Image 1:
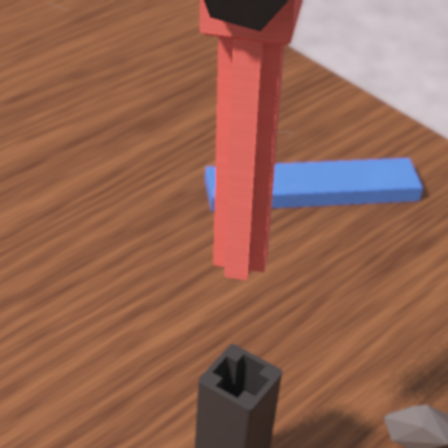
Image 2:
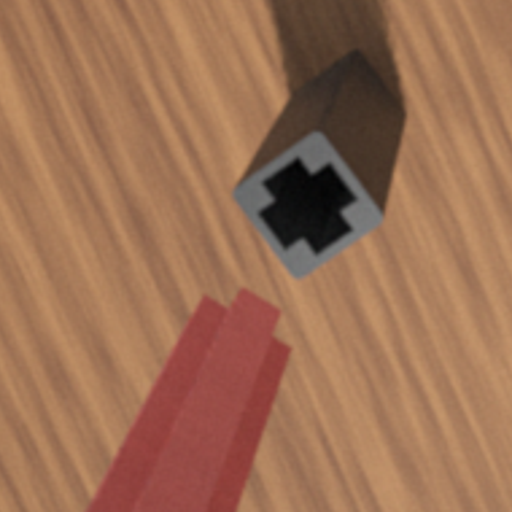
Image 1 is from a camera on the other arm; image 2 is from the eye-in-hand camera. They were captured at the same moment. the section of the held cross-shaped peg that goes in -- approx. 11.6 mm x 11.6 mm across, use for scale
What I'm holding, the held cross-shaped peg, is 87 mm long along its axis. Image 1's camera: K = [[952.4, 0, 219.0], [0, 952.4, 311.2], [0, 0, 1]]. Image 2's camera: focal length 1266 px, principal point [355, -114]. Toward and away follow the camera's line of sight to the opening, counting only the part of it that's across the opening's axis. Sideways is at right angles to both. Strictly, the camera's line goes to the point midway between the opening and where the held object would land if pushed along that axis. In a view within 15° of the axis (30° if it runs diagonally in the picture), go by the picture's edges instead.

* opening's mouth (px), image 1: [240, 375]
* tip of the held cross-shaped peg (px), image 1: [240, 260]
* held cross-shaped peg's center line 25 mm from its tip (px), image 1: [245, 174]
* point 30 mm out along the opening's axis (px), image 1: [249, 293]
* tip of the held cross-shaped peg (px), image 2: [236, 339]
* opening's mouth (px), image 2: [307, 206]
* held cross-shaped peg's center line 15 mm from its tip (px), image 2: [206, 408]
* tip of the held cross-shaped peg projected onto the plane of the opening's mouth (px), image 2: [289, 219]
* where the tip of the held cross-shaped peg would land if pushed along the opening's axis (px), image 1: [230, 370]
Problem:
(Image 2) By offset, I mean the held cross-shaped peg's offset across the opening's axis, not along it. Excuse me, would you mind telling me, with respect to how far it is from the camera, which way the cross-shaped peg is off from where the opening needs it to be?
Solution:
Too far from the camera
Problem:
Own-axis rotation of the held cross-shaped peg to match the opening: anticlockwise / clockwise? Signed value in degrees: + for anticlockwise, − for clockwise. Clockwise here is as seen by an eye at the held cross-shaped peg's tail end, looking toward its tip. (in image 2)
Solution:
-22.4
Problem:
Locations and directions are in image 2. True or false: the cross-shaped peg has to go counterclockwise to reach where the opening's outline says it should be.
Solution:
False.
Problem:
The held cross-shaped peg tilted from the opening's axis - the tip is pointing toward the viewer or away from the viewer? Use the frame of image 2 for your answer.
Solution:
toward
